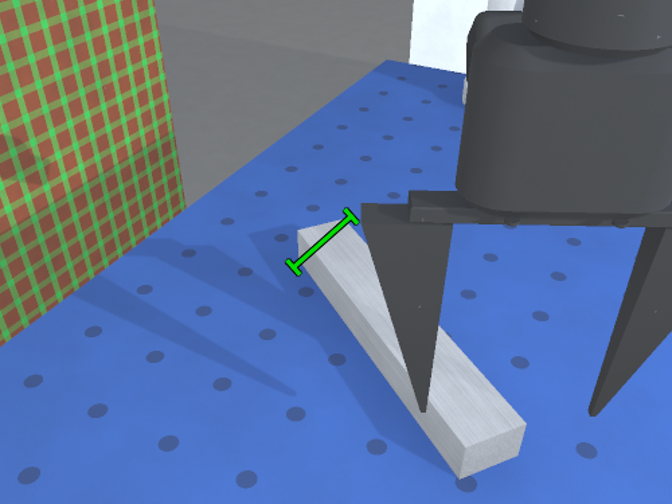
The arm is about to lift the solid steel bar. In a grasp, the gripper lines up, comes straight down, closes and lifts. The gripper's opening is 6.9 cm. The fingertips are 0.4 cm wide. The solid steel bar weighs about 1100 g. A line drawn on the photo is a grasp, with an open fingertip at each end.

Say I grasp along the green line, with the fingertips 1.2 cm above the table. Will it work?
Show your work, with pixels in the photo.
Open fingertips: [293, 267] and [351, 216]
Way in: clear.
The fingers overlap it by 1.0 cm from their tips.
They meet a corner or a slope.
That's too steep for friction to hold.
Answer: No.
